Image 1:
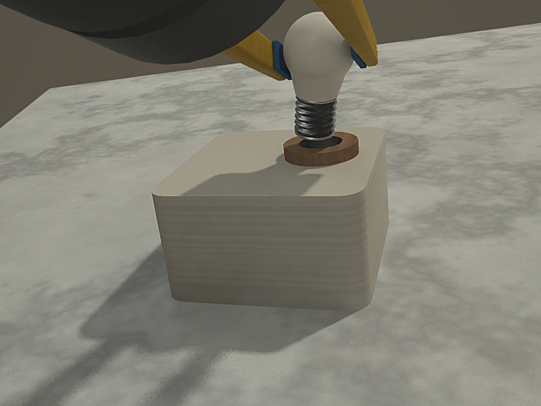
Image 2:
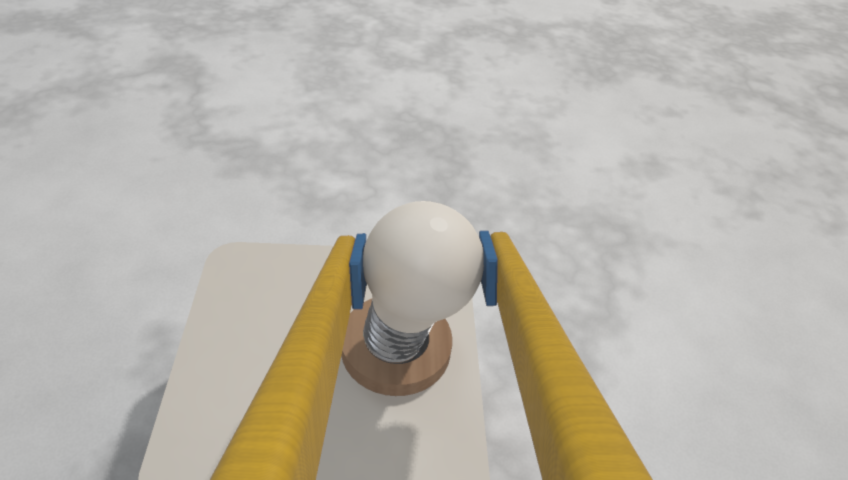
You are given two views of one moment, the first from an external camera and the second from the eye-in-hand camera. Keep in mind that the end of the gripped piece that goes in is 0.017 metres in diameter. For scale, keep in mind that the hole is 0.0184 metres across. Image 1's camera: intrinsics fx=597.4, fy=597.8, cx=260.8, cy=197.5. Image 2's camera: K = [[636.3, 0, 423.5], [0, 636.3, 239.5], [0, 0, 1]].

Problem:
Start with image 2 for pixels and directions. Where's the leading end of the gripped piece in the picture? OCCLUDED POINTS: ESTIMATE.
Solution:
[392, 336]
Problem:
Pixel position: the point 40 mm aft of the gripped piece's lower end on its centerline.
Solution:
[428, 248]
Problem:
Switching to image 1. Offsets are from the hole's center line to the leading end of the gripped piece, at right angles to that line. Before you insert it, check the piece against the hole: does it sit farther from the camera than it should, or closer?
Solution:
Closer
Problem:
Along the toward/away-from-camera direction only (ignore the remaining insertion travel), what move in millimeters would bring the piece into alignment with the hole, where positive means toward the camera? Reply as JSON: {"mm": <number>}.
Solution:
{"mm": -3}
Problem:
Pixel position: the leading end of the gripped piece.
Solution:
[314, 133]
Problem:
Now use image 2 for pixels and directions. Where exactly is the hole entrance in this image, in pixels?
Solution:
[396, 336]
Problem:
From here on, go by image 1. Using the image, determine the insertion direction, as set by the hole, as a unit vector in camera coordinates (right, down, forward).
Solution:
[0.11, 0.93, 0.36]
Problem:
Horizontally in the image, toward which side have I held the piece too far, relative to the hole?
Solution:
The left.
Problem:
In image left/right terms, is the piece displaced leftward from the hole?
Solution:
Yes
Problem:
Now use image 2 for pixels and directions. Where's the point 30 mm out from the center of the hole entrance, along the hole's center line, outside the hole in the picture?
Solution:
[402, 262]
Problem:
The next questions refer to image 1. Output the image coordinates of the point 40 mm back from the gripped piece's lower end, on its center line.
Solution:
[319, 36]
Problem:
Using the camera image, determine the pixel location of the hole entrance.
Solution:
[320, 141]
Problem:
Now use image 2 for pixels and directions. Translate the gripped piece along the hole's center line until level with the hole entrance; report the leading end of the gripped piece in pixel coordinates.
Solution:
[391, 347]
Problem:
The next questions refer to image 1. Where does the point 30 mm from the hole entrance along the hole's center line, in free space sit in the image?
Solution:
[314, 70]
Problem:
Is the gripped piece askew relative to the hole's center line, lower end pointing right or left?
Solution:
Left
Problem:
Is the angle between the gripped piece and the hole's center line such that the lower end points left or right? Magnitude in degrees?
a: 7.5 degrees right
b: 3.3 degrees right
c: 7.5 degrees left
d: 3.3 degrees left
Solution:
c
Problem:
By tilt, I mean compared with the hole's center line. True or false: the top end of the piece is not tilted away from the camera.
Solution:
True
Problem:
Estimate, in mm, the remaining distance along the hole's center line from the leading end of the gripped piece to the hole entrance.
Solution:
5 mm
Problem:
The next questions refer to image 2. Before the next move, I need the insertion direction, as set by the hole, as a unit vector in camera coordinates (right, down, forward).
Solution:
[-0.08, 0.71, 0.70]
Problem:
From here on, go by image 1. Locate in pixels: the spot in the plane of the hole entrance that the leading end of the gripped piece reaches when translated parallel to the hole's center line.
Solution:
[315, 144]
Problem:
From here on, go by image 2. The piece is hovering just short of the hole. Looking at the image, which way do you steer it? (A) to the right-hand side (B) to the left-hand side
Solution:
A
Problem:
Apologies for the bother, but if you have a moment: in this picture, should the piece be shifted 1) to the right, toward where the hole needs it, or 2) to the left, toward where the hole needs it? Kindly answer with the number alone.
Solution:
1
